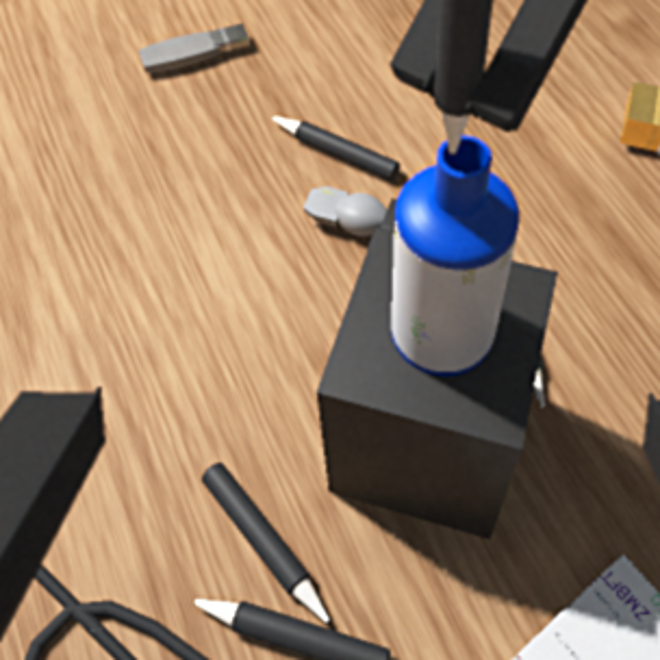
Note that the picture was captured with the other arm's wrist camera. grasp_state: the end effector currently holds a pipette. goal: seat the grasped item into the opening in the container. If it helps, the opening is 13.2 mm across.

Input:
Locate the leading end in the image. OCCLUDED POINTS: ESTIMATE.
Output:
(452, 150)

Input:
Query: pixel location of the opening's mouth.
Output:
(464, 155)

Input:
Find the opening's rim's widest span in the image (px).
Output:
45

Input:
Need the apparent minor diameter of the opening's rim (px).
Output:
35

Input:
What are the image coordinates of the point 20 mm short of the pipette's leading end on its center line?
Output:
(457, 98)

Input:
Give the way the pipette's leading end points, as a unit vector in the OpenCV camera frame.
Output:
[-0.01, 0.66, 0.75]

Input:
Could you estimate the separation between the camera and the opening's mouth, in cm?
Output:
26.3 cm

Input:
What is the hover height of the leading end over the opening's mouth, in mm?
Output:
9.1

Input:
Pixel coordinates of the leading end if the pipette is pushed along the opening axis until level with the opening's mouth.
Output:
(450, 170)

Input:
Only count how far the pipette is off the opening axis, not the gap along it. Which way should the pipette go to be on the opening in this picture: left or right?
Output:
right

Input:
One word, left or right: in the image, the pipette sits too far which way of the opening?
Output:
left

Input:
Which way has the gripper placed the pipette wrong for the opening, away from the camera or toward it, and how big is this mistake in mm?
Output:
Toward the camera, 6.2 mm.

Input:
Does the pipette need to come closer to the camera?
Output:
No.

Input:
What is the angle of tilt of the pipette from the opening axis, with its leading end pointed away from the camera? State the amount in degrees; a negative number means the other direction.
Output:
-4

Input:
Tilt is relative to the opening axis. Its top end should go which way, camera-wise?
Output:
Toward the camera.
